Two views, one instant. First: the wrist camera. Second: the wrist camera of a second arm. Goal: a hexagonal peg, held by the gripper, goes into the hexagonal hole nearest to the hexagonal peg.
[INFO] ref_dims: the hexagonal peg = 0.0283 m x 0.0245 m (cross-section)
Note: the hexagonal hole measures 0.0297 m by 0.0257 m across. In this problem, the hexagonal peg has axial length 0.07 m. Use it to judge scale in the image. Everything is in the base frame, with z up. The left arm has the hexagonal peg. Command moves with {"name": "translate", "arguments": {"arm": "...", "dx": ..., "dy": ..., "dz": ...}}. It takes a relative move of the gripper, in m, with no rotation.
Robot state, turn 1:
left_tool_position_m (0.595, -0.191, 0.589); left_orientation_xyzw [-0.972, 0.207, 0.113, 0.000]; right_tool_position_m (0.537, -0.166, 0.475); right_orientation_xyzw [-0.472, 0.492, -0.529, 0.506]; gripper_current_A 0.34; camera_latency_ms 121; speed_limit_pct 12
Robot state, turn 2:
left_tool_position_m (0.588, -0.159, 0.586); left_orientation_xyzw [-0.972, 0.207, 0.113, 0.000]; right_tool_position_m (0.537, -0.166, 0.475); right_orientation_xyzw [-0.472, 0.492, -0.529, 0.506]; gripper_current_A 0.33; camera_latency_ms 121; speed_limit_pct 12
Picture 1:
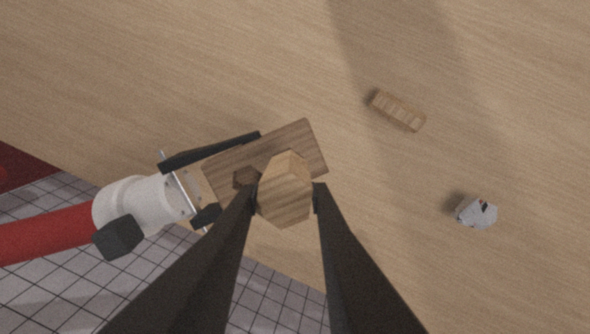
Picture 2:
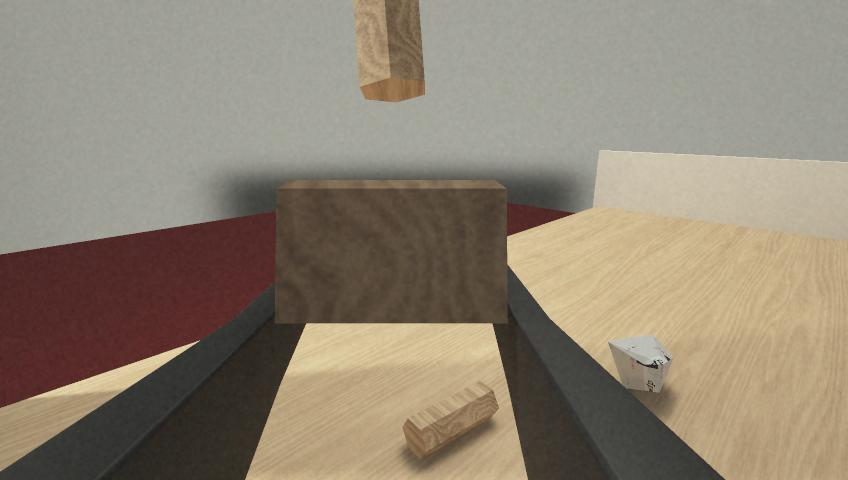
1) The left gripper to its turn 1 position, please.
{"name": "translate", "arguments": {"arm": "left", "dx": 0.007, "dy": -0.032, "dz": 0.003}}

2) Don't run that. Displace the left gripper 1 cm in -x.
{"name": "translate", "arguments": {"arm": "left", "dx": -0.010, "dy": 0.000, "dz": 0.000}}
